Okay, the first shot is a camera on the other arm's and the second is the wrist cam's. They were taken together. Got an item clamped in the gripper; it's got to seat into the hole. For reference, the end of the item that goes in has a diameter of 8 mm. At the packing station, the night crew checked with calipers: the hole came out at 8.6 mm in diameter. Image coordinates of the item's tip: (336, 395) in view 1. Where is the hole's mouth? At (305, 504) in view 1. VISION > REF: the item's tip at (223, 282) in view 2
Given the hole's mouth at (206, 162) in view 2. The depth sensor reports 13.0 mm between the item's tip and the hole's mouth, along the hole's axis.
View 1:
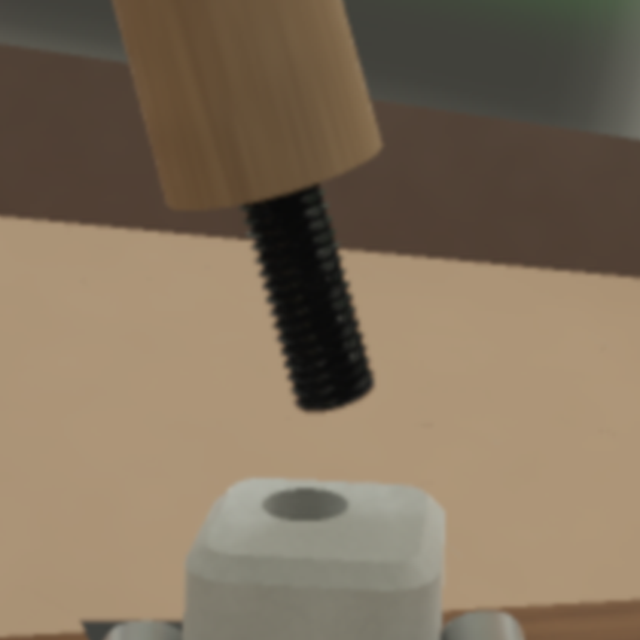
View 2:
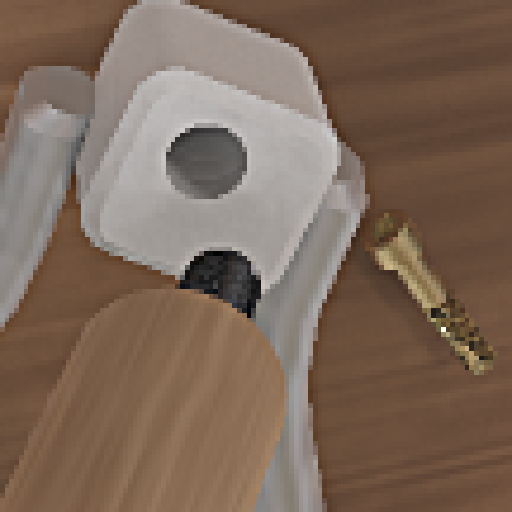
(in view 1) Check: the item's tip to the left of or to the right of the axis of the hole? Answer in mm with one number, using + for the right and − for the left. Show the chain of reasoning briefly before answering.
Tip at (336, 395), hole at (305, 504)
Gap along the axis ≈ 13.0 mm
Pushed straight in, it lands at (332, 531)
Its miss has a component of 27.4 px to the right
Scale that way ≈ 10.44 px/mm
Offset = 27.4 / 10.44 = 2.6 mm
Answer: 2.6

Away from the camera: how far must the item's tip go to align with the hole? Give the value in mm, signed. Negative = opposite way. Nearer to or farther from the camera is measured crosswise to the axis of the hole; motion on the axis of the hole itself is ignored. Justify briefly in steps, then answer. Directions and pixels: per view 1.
View 1: tip at (336, 395), hole at (305, 504)
View 2: tip at (223, 282), hole at (206, 162)
Let g be the gap along the axis, d the offset away from view 1's camera, and s the offset to the right in view 1
s ≈ 2.6 mm
In view 1 it looks 9.7 mm out along the axis: 0.93 g + 0.37 d = 9.7
In view 2 it looks 12.0 mm out along the axis: 0.43 g - 0.79 d + 0.45 s = 12.0
Solving: g = 13.1 mm, d = -6.6 mm
Answer: 6.6

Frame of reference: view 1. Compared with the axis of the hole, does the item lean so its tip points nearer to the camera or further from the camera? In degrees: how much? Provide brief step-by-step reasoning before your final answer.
If it were straight, the item would be seen about 73° from end-on
It's seen about 70° from end-on
Its back end leans 73 - 70 = 3° nearer to the camera, so its tip points further from the camera
Answer: further, 3 degrees
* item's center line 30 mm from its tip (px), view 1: (251, 87)
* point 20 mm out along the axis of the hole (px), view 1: (311, 304)
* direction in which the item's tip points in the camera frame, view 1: [0.24, 0.96, 0.15]
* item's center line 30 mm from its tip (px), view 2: (159, 432)
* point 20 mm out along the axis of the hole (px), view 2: (226, 250)
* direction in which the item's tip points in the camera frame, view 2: [0.22, -0.32, 0.92]
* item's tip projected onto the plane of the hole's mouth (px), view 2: (210, 223)

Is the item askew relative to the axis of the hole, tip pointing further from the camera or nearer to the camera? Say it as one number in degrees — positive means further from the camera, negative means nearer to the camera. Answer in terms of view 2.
5

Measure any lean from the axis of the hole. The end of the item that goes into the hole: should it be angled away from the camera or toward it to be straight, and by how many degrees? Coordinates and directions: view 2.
Toward the camera, 5°

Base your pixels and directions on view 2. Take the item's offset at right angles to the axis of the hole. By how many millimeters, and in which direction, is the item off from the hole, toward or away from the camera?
7.1 mm away from the camera
